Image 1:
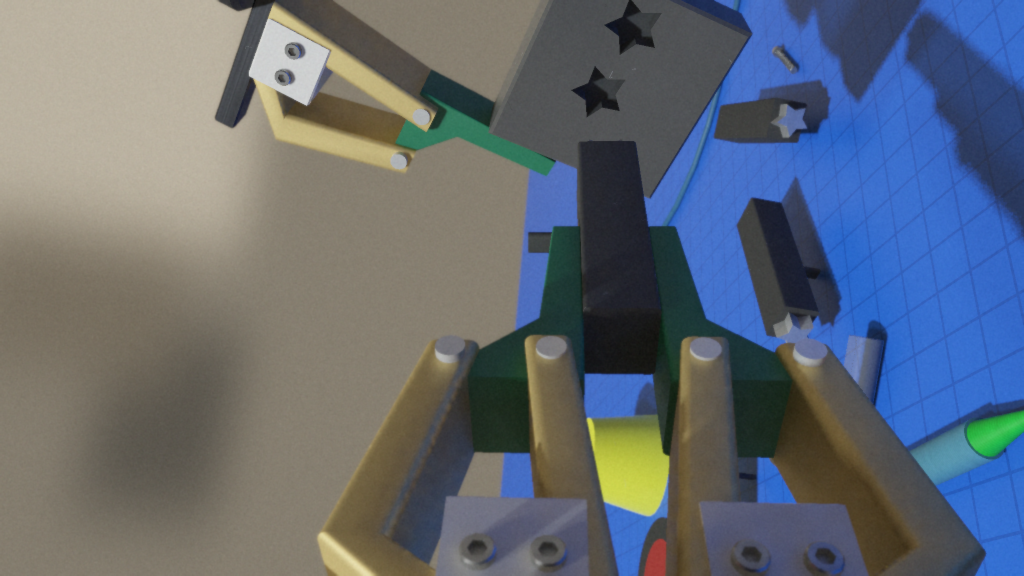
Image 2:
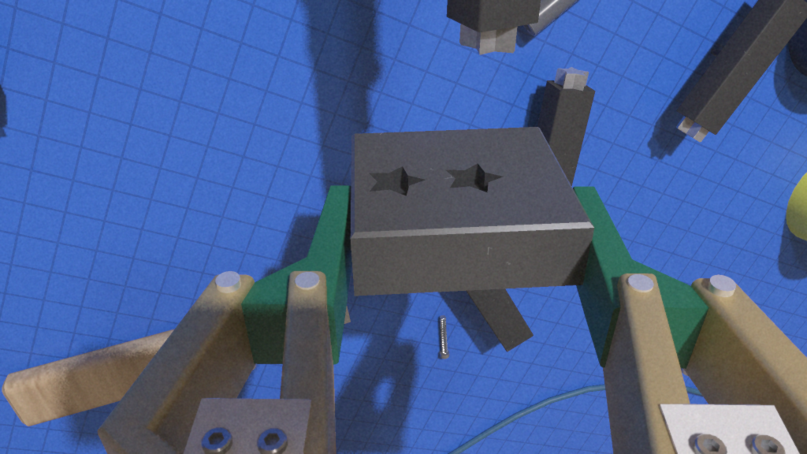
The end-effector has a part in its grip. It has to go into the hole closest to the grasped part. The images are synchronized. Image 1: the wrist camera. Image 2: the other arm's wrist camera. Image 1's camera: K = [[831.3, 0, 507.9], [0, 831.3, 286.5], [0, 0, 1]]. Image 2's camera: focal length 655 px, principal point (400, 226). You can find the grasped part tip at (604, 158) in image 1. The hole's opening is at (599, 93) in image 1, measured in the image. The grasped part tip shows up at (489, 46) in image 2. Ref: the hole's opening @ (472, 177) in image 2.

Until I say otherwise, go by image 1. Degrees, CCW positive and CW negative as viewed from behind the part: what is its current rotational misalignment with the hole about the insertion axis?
25°
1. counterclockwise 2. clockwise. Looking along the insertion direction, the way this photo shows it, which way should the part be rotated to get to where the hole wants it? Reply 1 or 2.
2
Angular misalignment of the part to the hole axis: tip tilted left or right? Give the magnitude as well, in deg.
Right, 1°
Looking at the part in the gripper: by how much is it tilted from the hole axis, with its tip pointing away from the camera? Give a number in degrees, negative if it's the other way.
-1
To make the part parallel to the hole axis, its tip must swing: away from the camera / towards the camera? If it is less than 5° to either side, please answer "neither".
neither
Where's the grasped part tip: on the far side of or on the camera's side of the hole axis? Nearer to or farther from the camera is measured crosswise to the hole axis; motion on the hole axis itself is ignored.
Far side
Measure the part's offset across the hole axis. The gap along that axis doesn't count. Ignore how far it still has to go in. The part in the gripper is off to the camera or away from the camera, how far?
Away from the camera, 2.3 mm.
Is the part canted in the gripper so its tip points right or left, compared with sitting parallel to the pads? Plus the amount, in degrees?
0°
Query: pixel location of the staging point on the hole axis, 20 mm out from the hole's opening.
(603, 128)
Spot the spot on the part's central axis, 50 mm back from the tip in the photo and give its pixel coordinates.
(616, 296)
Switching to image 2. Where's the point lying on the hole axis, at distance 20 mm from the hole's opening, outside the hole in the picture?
(477, 96)
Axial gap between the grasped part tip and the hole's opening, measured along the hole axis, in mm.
30.5 mm
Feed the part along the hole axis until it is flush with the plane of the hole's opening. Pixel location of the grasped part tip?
(481, 175)
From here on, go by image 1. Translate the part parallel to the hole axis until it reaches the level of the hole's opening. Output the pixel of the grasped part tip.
(598, 101)
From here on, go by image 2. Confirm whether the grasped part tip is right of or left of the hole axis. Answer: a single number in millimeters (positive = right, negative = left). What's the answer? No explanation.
+2.0
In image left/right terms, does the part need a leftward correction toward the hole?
Yes
